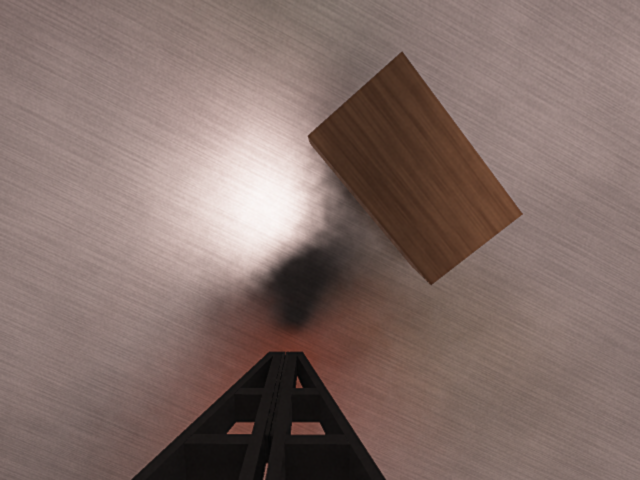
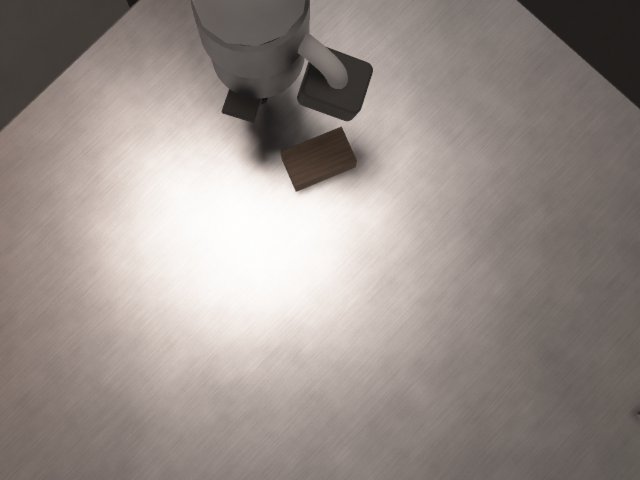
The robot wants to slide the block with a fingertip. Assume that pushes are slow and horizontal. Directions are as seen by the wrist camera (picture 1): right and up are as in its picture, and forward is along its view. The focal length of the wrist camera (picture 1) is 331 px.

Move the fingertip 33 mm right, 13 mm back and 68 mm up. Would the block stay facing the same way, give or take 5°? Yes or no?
No
